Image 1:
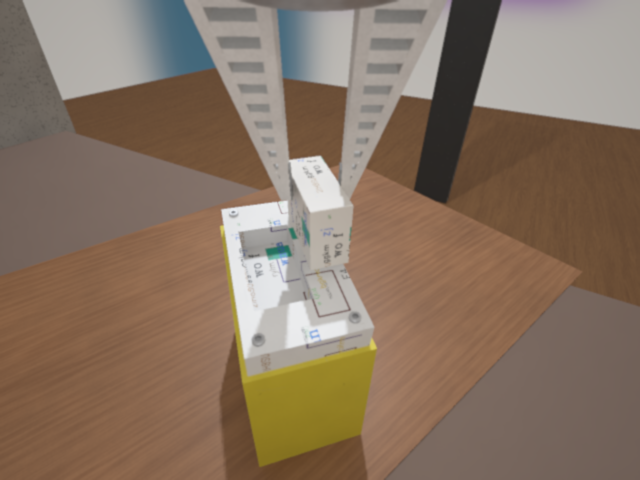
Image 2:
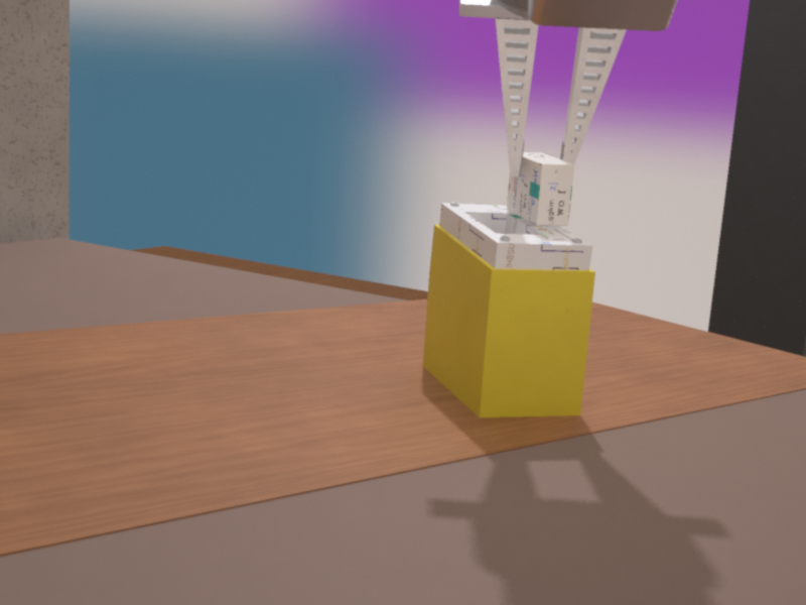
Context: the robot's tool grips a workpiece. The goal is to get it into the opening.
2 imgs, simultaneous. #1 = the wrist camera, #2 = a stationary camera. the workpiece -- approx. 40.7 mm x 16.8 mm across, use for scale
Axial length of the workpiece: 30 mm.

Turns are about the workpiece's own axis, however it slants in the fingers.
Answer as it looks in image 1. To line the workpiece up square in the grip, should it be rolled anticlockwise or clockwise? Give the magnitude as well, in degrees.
17° clockwise

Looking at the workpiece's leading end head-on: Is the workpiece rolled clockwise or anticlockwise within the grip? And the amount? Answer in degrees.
17° clockwise

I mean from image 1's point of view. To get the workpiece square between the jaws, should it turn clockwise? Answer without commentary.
Yes

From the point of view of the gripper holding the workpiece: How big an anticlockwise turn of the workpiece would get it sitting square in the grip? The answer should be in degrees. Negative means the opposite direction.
-17
